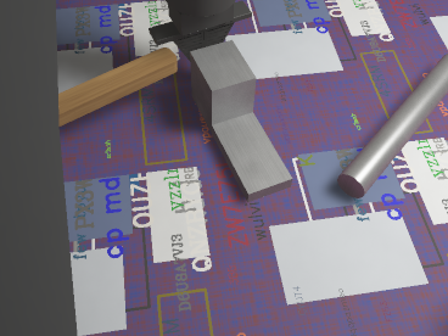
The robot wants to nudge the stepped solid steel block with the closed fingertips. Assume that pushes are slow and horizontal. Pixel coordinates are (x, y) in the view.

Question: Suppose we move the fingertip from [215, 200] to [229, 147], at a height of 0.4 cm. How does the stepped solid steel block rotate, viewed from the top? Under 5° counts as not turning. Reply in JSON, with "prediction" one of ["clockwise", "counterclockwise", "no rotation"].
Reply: {"prediction": "counterclockwise"}
